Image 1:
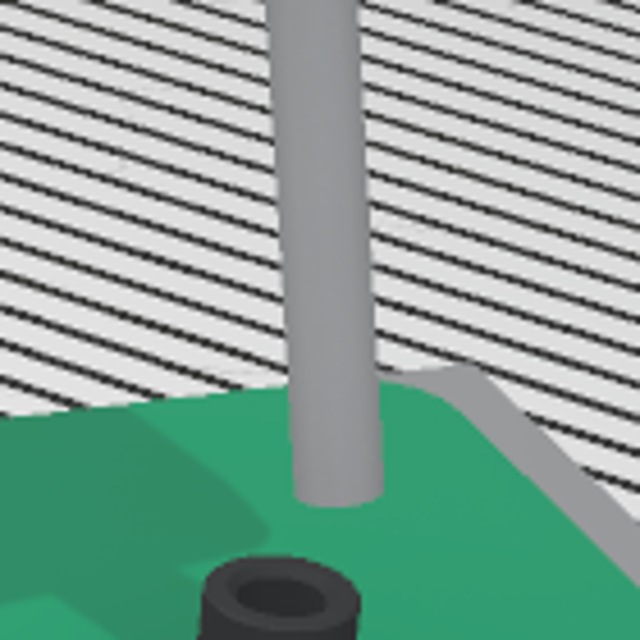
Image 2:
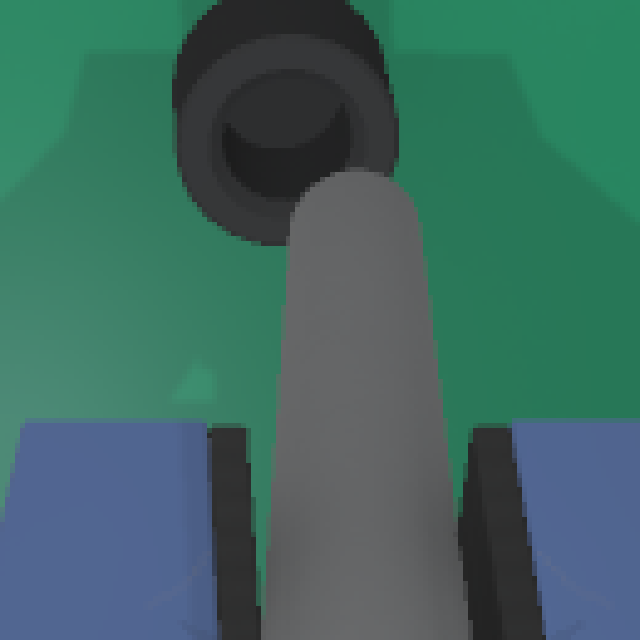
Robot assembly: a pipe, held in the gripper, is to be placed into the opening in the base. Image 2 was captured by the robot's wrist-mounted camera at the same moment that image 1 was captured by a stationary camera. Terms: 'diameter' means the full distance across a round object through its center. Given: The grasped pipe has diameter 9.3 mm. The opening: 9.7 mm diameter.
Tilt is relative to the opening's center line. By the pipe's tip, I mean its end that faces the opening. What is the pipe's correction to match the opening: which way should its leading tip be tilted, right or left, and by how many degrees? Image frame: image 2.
Left, 2.2 degrees
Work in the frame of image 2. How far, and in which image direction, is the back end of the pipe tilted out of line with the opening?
2.2° to the left
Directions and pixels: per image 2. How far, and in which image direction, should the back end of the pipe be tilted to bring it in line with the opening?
2.2° to the right
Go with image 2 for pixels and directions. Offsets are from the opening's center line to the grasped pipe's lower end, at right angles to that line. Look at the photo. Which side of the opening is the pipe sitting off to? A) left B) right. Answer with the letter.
B
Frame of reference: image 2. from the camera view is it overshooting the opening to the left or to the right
to the right
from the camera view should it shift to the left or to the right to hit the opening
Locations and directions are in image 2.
to the left
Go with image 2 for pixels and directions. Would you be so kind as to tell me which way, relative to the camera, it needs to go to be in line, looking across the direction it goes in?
Toward the camera
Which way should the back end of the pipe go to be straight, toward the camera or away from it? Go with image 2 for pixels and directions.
Away from the camera, by 11.0°.
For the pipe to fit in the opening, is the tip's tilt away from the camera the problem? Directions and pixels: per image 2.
Yes
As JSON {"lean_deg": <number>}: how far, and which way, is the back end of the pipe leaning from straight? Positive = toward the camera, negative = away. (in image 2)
{"lean_deg": 11.0}
